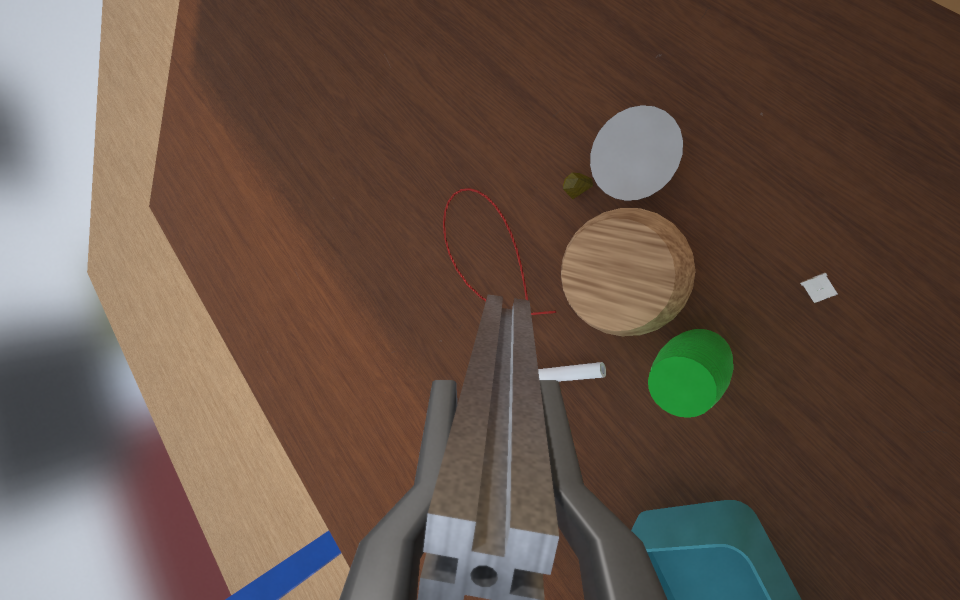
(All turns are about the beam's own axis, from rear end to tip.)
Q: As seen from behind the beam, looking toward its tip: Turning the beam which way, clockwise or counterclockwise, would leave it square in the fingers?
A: Counterclockwise

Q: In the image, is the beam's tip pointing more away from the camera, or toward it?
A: Away

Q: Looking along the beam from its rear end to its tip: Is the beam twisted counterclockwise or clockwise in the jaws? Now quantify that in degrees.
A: 7° clockwise

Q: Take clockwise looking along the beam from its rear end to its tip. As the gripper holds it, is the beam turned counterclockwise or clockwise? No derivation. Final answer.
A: Clockwise
